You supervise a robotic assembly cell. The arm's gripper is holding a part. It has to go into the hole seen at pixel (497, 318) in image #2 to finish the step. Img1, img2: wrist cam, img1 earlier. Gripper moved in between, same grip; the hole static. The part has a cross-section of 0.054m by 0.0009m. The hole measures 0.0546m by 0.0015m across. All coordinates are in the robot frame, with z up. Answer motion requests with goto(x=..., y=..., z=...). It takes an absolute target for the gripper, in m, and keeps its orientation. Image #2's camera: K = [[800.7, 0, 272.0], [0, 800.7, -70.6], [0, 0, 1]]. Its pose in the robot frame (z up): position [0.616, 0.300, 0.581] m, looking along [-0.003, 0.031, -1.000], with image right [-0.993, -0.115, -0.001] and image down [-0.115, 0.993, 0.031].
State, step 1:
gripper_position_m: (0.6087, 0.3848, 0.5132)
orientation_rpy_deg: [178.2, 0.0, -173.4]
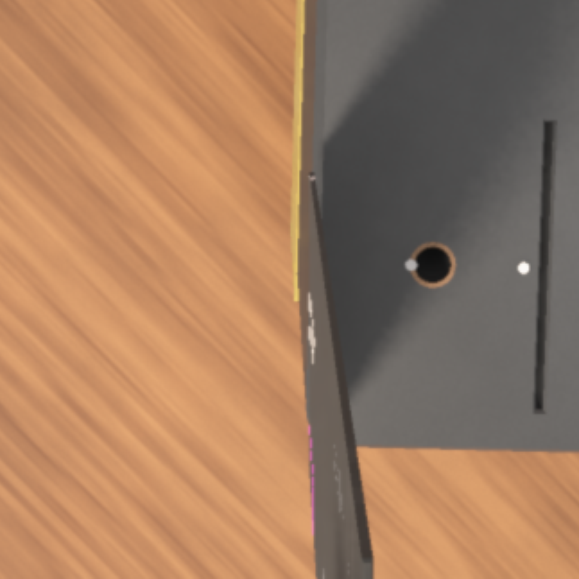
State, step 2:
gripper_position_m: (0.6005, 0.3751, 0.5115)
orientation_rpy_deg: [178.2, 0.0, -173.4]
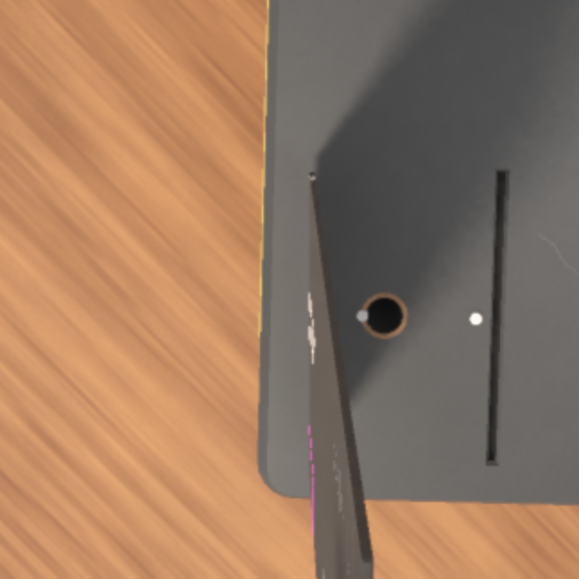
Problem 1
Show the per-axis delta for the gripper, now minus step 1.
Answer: (-0.0082, -0.0097, -0.0017)

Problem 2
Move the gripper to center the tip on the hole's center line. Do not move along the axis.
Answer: goto(x=0.5660, y=0.3723, z=0.5115)

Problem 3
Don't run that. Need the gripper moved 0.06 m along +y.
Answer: goto(x=0.6005, y=0.4351, z=0.5115)
